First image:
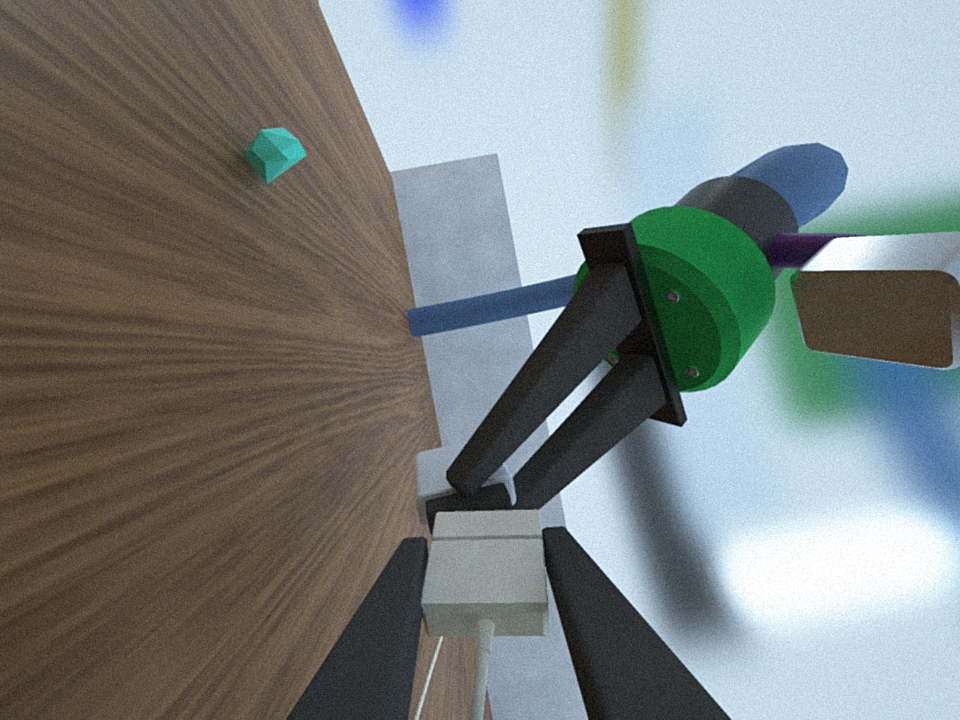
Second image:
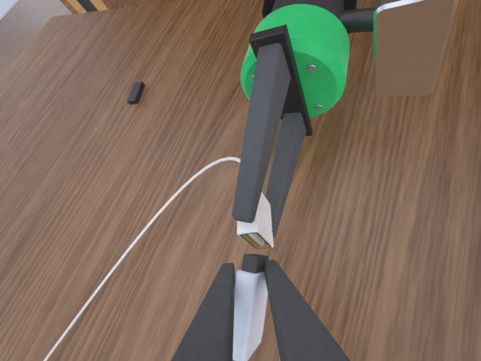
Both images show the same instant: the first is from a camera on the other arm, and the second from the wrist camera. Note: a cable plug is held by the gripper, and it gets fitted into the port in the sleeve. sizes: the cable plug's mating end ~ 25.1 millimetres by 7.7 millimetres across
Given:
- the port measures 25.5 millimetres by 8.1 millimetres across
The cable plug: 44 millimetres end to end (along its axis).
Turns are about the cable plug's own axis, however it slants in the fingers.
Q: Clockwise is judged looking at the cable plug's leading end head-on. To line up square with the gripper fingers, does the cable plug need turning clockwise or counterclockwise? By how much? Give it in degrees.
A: Counterclockwise, 18.1°
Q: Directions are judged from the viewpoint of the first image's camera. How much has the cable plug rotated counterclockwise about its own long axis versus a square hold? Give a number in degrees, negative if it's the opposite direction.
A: -18.1
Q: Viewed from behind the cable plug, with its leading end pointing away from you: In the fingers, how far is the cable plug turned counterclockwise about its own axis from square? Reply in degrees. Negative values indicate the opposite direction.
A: 18.1
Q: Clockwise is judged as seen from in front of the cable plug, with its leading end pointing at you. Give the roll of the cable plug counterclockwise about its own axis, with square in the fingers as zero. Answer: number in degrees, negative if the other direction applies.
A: -18.1
